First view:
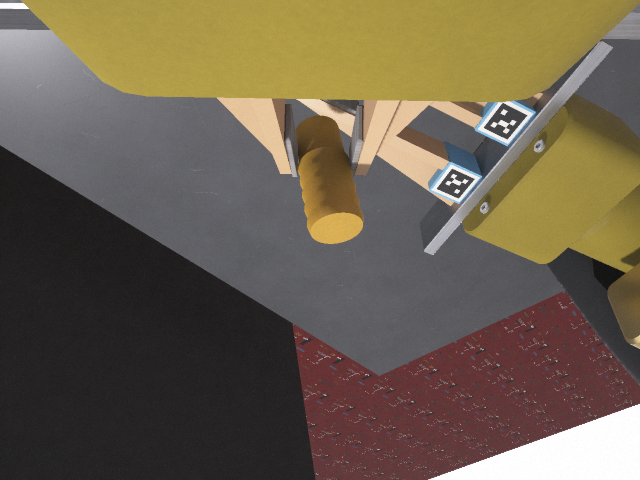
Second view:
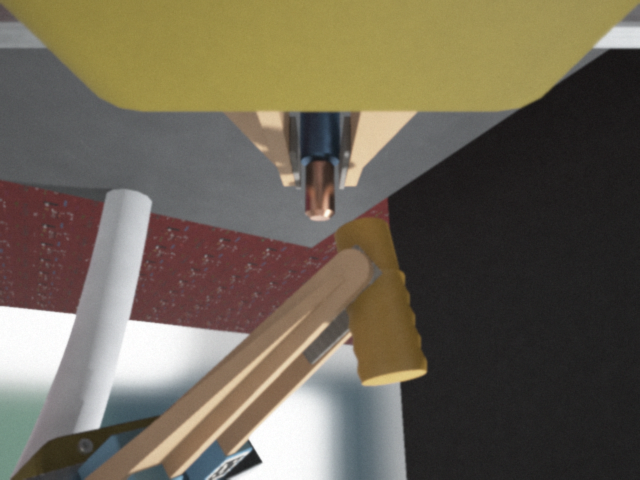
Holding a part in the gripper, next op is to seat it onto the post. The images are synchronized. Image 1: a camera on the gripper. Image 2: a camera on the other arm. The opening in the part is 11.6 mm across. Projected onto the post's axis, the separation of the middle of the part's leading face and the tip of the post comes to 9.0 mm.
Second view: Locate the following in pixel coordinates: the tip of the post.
[319, 218]

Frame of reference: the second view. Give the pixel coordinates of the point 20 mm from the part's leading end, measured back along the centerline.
[374, 290]

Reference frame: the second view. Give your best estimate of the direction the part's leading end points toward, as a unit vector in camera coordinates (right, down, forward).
[-0.16, -0.88, 0.44]

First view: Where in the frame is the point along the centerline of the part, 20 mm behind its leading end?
[324, 171]

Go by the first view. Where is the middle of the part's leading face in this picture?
[316, 132]

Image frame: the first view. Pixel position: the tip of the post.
[283, 71]

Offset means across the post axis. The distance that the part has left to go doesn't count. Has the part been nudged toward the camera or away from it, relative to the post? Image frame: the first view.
Away from it

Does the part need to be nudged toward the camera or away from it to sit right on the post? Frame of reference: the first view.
Toward it

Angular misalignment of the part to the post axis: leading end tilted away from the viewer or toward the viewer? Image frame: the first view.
Toward

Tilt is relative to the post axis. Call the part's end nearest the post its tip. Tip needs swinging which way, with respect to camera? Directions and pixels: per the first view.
Away from the camera.

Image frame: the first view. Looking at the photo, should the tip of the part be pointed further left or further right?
It should be pointed further right.

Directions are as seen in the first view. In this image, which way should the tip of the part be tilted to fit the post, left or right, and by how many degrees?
Right, 11 degrees

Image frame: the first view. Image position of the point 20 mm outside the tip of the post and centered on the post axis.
[278, 95]

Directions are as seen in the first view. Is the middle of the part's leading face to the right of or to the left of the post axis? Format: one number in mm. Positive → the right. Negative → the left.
14.8

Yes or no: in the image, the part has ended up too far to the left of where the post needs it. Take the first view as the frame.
No

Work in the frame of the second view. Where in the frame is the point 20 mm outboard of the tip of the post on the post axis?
[319, 273]

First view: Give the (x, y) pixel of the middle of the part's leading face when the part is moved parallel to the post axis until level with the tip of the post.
[317, 120]

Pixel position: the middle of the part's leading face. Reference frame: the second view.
[361, 230]

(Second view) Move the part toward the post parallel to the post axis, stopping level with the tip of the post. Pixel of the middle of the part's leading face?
[360, 202]

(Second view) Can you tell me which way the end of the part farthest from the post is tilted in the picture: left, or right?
Right

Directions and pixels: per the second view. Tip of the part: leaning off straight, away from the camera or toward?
Away

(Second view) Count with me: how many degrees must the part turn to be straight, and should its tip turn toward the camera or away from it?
14 degrees, toward the camera.

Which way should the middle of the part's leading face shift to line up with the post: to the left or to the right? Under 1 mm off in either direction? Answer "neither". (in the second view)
Left
